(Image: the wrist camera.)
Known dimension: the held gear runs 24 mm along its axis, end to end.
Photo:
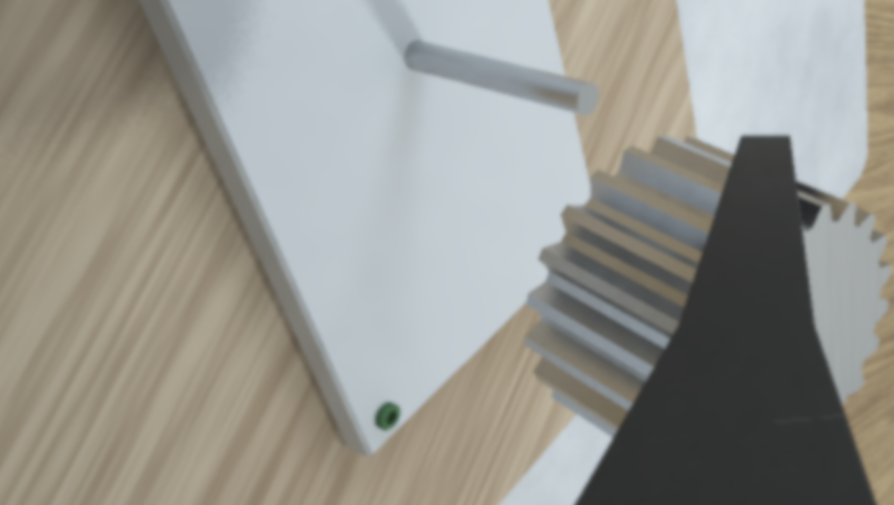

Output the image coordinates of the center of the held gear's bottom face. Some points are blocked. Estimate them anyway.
(642, 274)

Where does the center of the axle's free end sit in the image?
(588, 99)

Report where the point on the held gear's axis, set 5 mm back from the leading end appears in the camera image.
(672, 289)

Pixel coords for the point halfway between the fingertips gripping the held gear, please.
(768, 302)

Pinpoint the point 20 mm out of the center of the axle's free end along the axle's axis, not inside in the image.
(701, 128)

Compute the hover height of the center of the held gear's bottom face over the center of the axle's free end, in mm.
30

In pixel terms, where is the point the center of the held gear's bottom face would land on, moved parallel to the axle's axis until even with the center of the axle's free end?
(452, 211)

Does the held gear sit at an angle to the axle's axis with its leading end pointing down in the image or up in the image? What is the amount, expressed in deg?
7 degrees up

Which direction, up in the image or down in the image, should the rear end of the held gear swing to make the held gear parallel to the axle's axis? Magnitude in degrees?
7 degrees up

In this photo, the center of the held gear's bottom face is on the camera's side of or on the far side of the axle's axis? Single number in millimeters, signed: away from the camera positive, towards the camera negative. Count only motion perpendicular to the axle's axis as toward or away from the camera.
-21

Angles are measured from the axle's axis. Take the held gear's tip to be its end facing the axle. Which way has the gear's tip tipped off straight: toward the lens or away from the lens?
Away from the lens, by 8°.
